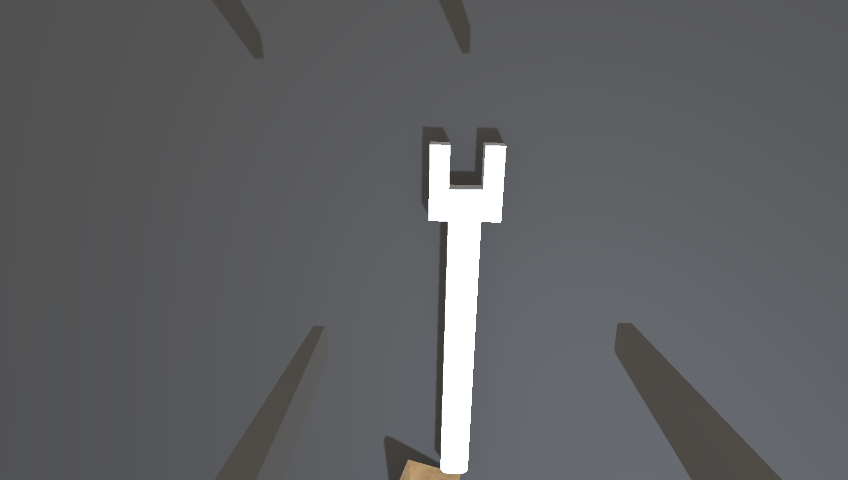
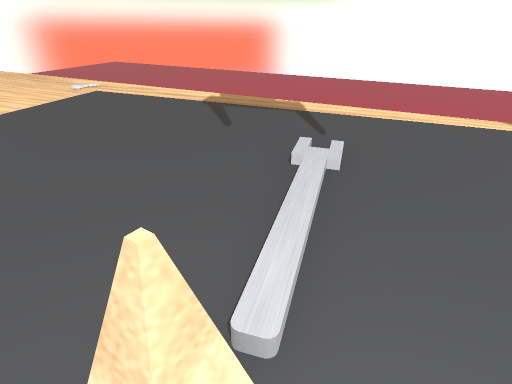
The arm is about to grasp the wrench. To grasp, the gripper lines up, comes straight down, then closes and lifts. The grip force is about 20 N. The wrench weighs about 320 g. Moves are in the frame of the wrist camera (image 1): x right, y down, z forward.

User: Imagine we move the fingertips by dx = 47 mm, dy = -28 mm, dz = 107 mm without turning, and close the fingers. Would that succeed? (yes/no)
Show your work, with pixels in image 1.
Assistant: Open fingertips: (453, 246) and (624, 243)
Their height above the table: 6 mm
Way in: a finger hits the wrench at (449, 256).
Answer: no
